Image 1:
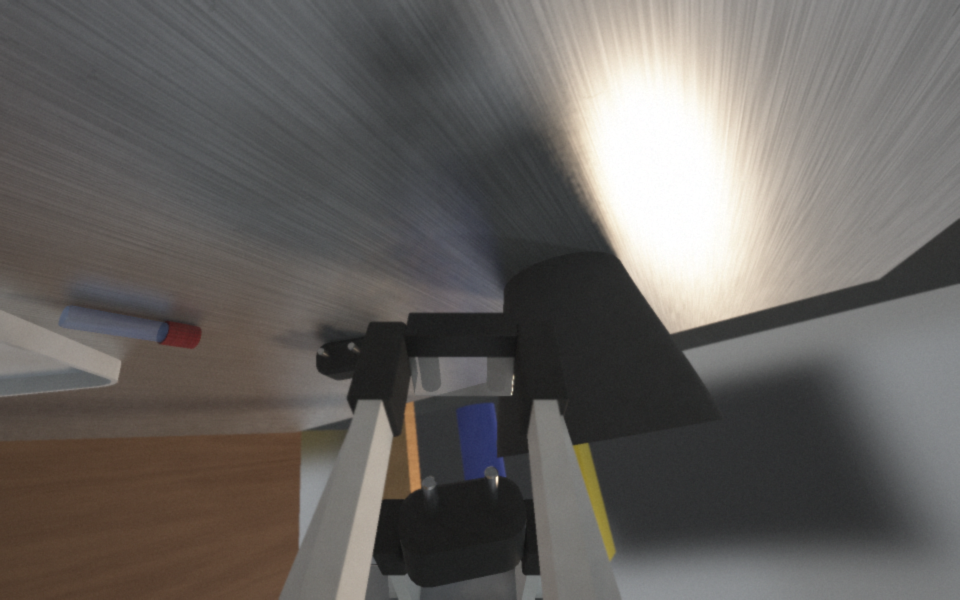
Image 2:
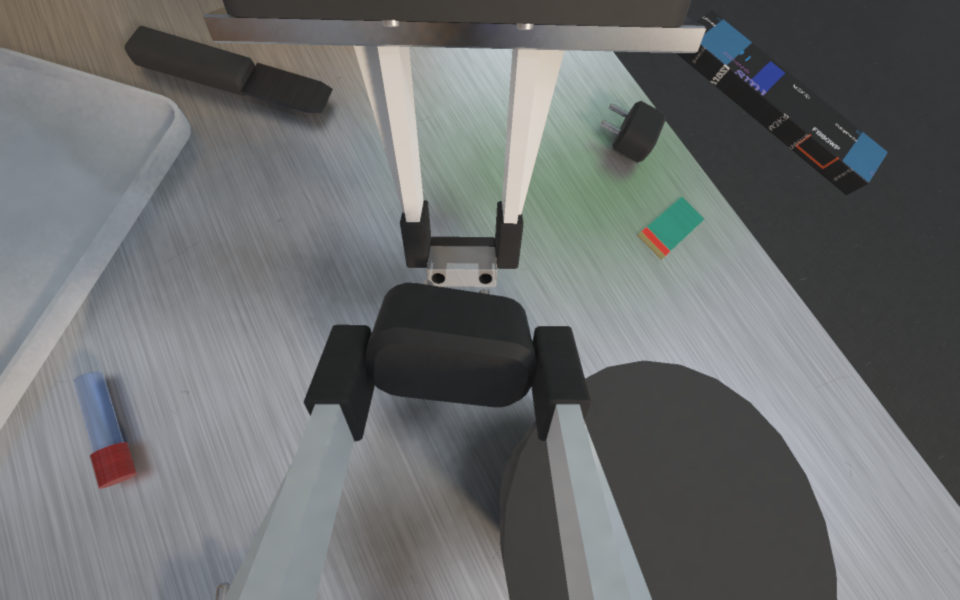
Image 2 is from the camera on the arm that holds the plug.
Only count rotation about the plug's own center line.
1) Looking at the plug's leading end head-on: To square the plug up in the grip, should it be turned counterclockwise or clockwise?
clockwise
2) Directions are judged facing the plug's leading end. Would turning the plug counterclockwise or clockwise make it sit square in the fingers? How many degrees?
10° clockwise
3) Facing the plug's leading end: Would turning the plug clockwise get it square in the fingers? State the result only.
yes
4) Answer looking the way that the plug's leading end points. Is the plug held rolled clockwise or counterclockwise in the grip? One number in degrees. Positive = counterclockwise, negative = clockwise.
-10
